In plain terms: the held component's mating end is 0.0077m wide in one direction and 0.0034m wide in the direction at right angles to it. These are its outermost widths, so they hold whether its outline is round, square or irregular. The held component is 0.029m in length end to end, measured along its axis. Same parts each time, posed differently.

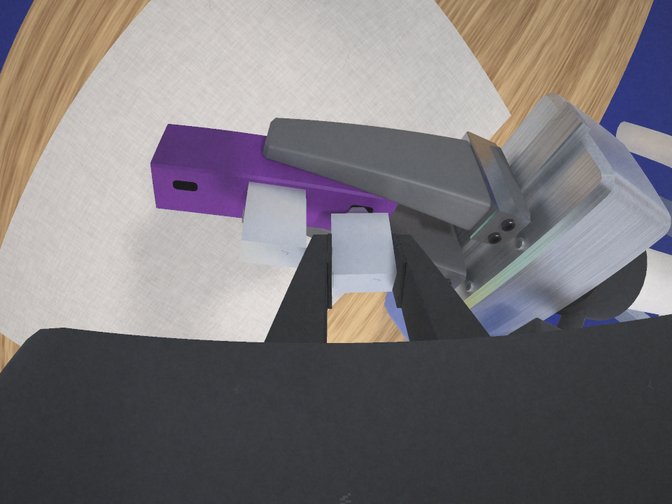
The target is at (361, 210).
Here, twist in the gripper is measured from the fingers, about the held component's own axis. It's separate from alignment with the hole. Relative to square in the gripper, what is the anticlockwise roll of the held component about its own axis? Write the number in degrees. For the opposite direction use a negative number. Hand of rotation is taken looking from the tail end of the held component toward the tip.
0.0

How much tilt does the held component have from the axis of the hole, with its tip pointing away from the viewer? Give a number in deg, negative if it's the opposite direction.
+0.5

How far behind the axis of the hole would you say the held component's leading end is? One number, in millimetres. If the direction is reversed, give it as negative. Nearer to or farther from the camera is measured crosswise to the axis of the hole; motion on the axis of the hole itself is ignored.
-1

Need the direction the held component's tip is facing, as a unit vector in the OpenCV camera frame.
[-0.03, -0.83, 0.56]

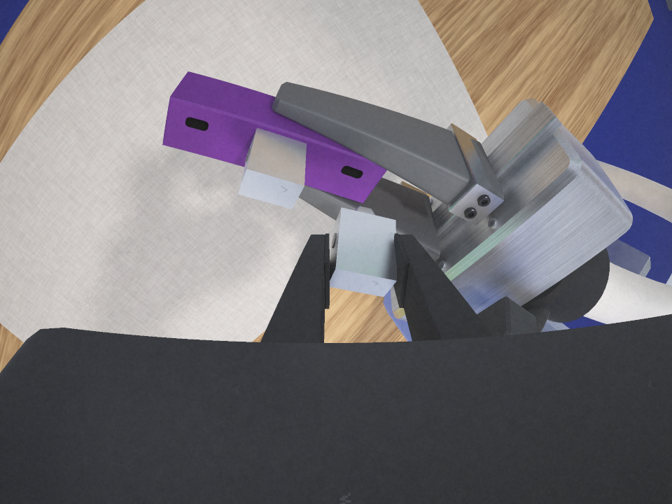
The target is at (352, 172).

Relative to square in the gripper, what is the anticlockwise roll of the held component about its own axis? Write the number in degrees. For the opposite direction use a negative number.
-13.5

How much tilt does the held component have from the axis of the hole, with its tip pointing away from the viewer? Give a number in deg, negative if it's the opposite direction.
-2.7

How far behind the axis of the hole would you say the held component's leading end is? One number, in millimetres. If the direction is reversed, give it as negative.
+1

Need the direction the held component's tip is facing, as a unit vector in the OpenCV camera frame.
[0.08, -0.83, 0.55]

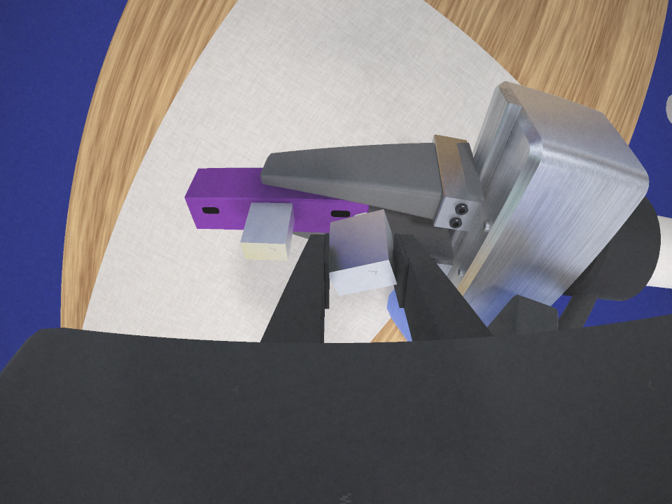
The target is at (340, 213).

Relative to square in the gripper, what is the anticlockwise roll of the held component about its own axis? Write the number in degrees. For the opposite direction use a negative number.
+19.9

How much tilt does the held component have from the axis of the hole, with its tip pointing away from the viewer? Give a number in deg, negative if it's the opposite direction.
+7.0

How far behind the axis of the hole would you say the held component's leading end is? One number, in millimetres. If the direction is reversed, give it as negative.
-22

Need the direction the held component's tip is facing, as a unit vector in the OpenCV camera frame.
[0.04, -0.71, 0.70]

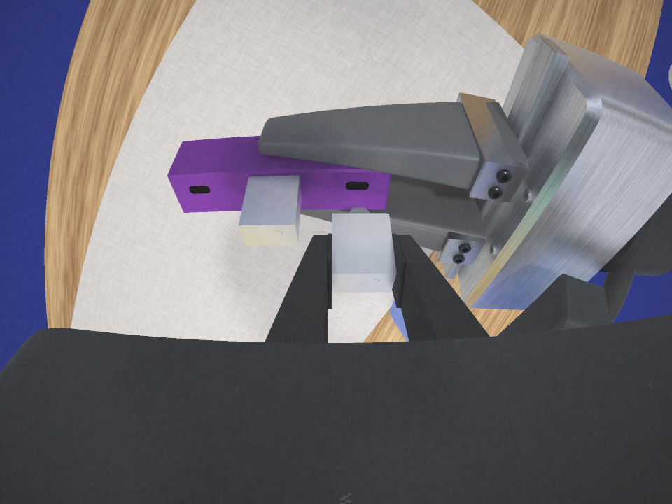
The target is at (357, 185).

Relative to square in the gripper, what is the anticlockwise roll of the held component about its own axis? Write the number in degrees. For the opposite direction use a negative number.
0.0

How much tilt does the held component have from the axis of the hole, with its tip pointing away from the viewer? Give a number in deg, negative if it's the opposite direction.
0.0

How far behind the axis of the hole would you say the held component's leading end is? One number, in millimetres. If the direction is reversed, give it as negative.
0

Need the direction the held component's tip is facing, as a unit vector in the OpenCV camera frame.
[-0.01, -0.83, 0.56]

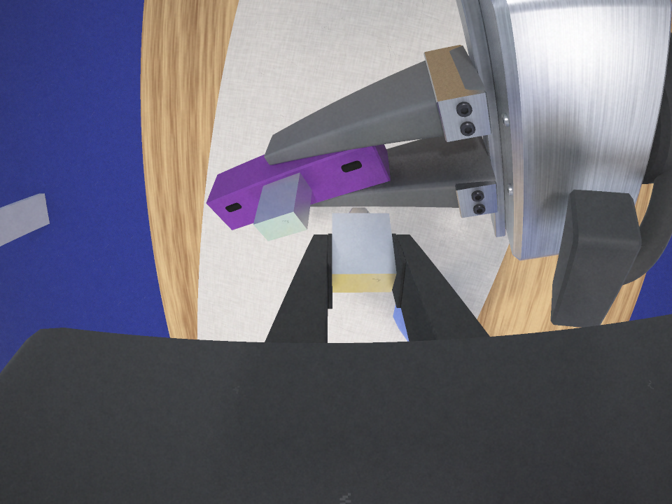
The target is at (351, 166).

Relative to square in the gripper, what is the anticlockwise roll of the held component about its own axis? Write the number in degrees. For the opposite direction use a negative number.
0.0

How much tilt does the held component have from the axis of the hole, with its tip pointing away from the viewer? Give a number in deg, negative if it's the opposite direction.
-2.8

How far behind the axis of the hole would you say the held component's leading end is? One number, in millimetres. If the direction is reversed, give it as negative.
-3

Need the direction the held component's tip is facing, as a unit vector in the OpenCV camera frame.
[-0.01, -0.83, 0.56]

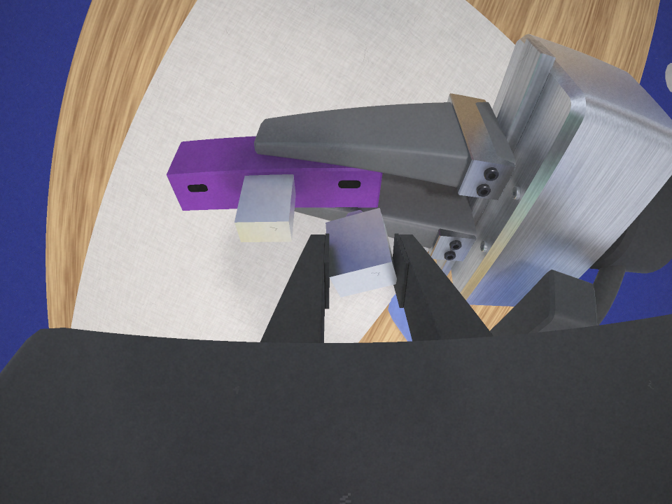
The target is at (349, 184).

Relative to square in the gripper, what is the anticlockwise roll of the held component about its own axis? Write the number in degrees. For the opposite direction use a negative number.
+17.7

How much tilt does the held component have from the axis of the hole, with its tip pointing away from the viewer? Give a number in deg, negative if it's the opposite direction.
+6.4

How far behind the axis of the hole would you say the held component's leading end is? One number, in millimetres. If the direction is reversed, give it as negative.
-1

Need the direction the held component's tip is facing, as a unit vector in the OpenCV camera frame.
[-0.07, -0.75, 0.65]

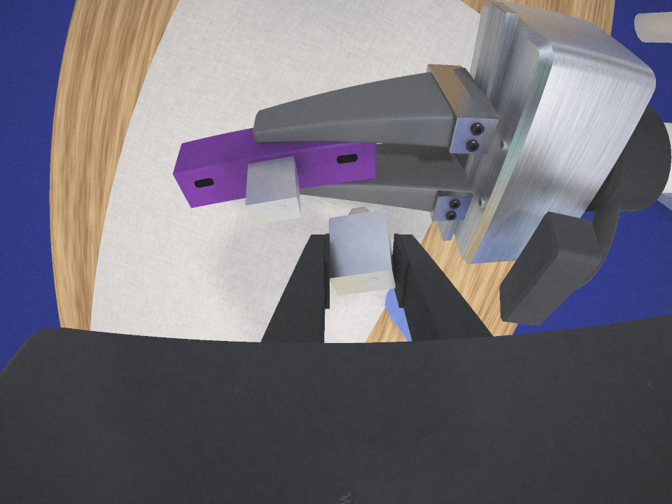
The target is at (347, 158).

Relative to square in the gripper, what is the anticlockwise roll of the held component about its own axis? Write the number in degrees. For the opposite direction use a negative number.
+14.4

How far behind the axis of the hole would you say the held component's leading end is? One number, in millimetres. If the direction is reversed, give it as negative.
-1

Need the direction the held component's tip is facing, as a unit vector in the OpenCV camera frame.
[-0.01, -0.83, 0.56]
